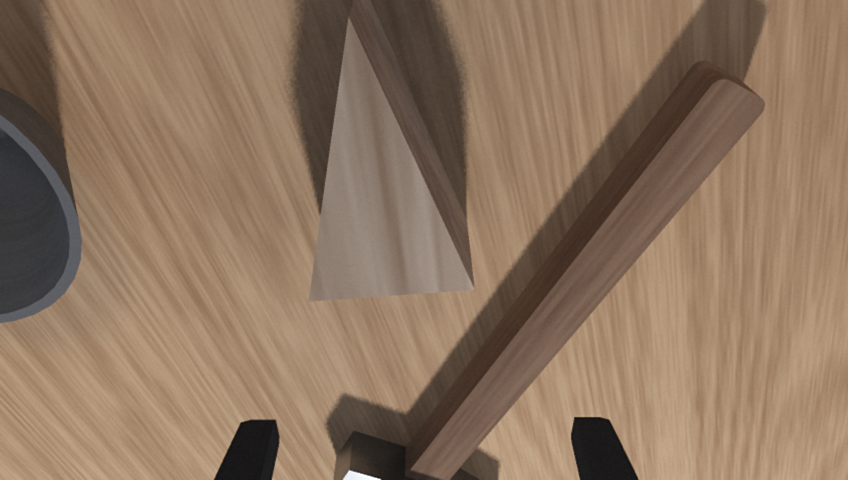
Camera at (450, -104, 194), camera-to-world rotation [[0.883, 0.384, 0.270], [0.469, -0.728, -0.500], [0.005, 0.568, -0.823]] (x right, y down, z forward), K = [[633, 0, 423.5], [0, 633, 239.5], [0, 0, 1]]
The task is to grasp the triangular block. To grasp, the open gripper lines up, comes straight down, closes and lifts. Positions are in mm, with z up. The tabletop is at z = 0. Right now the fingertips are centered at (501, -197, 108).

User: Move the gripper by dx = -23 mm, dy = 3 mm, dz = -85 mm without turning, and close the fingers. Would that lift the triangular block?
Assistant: Yes

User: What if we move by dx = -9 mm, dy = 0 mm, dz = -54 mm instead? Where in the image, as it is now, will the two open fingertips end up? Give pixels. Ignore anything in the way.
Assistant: (282, 257) and (505, 255)
